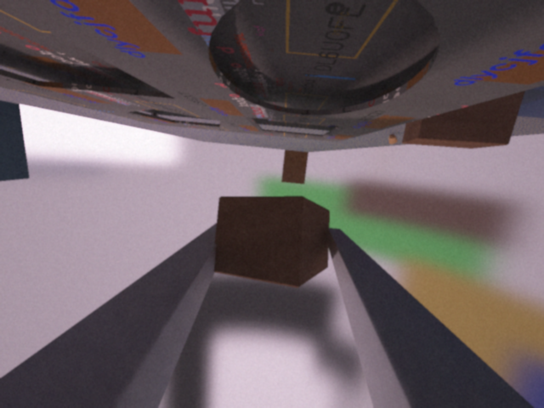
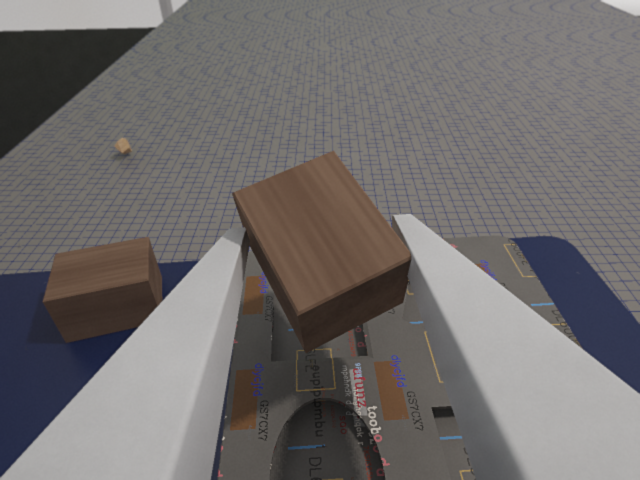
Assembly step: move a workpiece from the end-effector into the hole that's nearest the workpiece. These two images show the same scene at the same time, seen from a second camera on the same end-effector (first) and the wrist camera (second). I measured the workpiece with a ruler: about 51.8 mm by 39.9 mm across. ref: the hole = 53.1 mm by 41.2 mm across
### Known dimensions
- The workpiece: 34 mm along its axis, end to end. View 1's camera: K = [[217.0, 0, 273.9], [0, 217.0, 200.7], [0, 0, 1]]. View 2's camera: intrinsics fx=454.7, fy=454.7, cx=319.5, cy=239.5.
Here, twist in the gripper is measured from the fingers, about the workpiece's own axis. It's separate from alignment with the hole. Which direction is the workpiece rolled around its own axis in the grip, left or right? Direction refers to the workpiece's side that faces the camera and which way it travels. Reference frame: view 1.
Left
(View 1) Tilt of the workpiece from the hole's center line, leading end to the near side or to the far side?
Far side
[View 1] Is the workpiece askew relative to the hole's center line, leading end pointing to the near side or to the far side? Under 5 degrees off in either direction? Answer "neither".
Far side
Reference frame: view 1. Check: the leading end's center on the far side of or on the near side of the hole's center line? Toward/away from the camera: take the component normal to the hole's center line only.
Near side
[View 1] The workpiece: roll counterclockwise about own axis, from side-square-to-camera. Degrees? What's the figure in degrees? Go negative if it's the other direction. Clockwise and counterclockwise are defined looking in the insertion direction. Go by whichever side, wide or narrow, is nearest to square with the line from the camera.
23
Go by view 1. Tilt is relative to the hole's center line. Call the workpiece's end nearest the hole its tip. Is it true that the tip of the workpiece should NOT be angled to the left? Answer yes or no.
yes
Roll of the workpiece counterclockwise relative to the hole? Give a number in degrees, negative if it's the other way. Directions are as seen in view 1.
24
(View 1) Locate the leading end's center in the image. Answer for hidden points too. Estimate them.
x=281, y=203
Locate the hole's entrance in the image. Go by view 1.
x=293, y=129
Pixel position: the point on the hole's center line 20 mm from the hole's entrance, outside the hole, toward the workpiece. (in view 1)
x=289, y=165
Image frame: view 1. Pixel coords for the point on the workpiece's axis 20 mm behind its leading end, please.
x=279, y=242
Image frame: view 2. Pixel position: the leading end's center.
x=322, y=272
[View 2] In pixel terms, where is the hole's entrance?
x=316, y=310
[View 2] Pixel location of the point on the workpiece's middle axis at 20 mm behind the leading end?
x=319, y=244
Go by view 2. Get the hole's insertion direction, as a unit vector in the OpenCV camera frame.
[0.02, 0.79, 0.62]
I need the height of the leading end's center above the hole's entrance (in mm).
39.2
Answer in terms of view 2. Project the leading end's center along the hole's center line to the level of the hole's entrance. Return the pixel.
x=324, y=338
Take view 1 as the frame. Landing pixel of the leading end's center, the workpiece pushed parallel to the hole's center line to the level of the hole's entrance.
x=290, y=125
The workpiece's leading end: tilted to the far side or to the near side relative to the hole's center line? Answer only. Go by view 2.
Far side
